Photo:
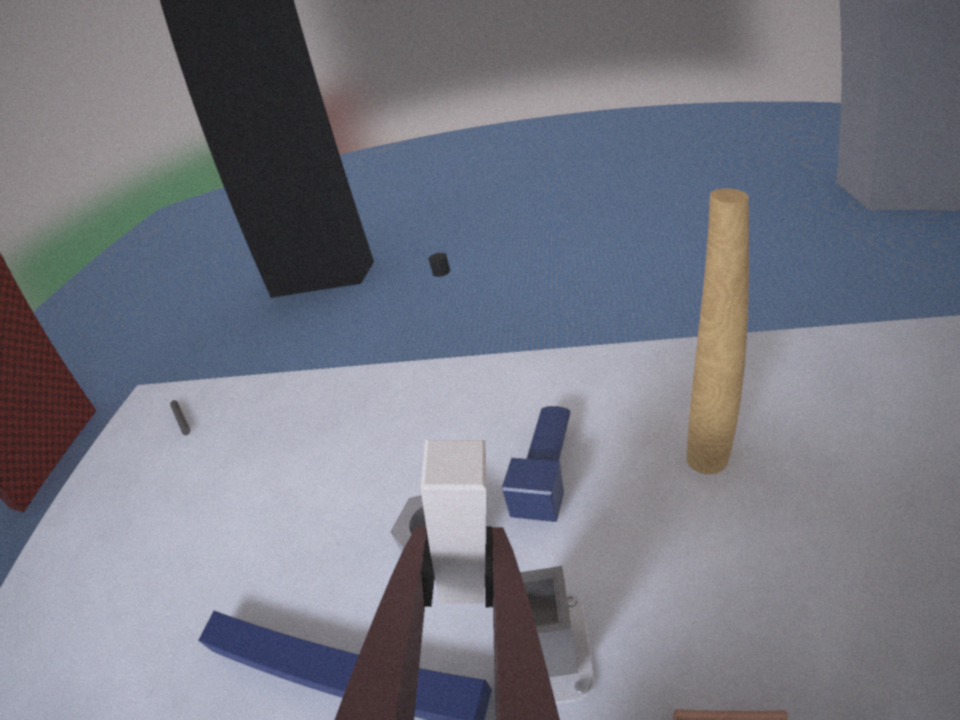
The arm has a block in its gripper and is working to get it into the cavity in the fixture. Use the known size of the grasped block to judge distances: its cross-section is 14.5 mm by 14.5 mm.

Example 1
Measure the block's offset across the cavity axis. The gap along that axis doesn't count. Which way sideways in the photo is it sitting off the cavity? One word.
left
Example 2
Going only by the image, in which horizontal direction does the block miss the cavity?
Leftward
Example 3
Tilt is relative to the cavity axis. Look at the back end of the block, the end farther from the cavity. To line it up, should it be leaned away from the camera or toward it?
Away
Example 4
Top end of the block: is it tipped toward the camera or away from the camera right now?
toward
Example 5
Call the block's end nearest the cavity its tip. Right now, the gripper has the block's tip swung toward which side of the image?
Left
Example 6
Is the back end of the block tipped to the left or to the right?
right
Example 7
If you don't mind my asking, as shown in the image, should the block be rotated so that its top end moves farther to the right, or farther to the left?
Its top end should move 10° farther to the left.
